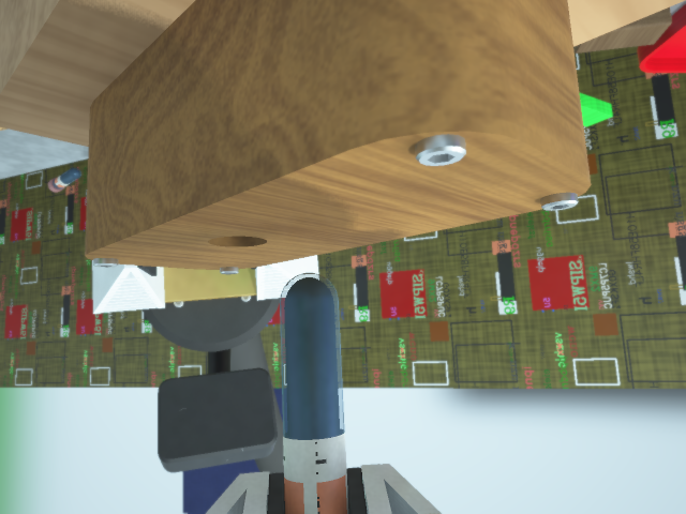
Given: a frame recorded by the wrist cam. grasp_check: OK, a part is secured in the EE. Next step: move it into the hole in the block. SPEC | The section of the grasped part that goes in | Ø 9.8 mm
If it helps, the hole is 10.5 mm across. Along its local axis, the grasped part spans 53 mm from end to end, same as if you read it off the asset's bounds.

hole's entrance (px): [237, 241]
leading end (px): [308, 273]
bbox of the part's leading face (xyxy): [302, 272, 313, 274]
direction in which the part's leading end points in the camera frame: [-0.05, -0.99, 0.16]
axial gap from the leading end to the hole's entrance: 7.0 mm
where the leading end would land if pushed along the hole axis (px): [306, 232]
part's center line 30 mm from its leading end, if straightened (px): [314, 459]

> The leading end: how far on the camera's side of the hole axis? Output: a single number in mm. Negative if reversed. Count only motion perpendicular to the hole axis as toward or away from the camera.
7.2

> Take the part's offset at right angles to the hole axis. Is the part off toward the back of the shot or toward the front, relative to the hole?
Toward the front

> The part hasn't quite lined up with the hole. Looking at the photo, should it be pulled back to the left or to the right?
It should be pulled back to the left.

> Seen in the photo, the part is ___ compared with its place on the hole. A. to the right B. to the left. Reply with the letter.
A

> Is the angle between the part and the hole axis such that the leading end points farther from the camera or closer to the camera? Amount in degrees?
farther, 1°
